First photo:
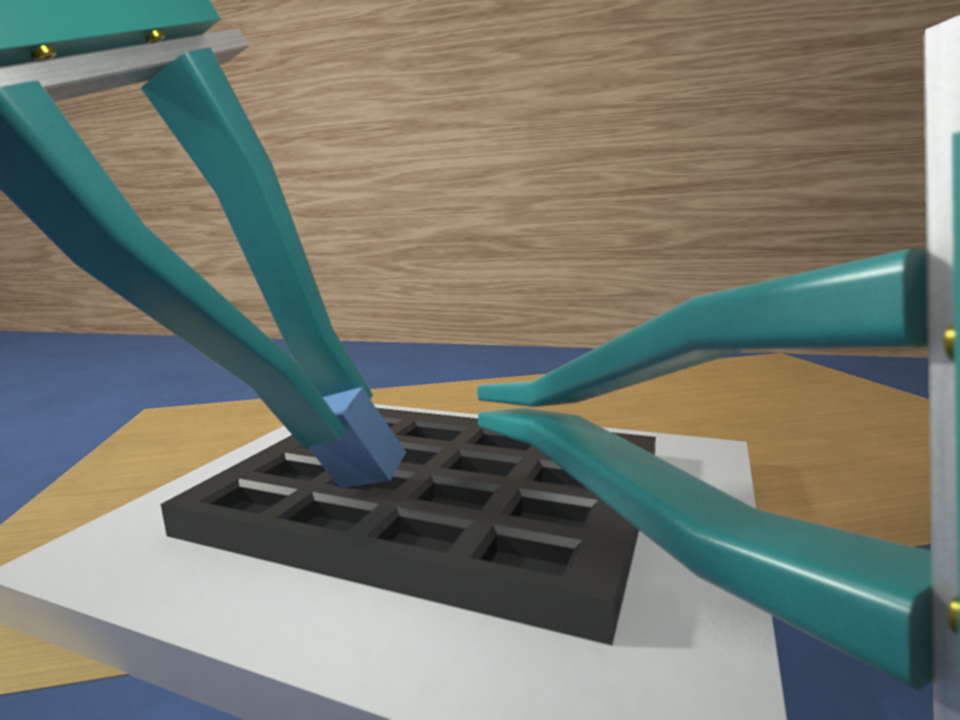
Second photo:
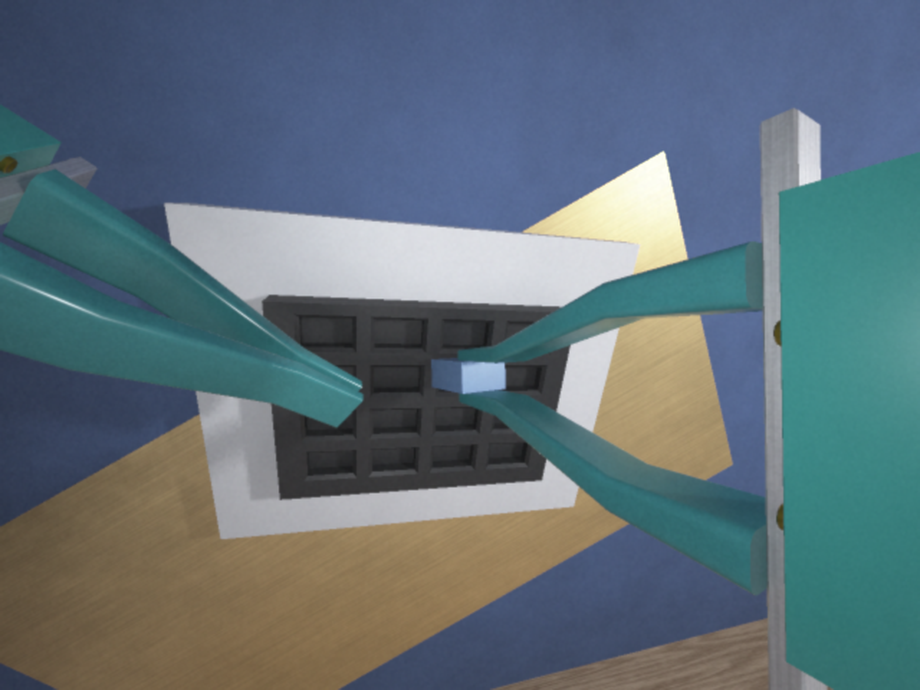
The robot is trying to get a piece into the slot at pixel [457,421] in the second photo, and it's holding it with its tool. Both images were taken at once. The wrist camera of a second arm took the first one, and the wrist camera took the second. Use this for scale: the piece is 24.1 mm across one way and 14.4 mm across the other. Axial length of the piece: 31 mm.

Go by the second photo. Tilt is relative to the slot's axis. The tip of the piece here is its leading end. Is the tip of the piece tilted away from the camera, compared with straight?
Yes

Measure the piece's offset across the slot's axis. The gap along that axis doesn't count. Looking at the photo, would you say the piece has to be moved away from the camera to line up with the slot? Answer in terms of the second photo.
Yes

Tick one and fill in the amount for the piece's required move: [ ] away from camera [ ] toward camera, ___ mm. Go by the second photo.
Away from camera, 37.3 mm

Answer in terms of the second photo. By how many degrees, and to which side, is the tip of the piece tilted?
24° to the left

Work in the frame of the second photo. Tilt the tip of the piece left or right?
Right
